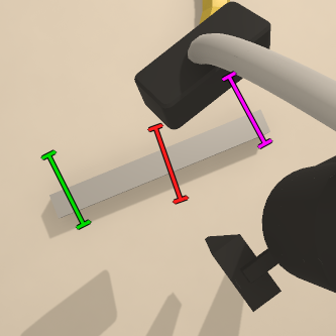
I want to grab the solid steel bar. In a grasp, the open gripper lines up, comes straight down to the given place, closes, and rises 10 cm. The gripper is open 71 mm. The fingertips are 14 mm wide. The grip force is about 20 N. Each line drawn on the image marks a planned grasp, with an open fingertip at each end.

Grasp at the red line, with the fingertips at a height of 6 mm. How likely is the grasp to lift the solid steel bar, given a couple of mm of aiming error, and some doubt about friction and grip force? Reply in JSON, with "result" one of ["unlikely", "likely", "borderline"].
{"result": "likely"}
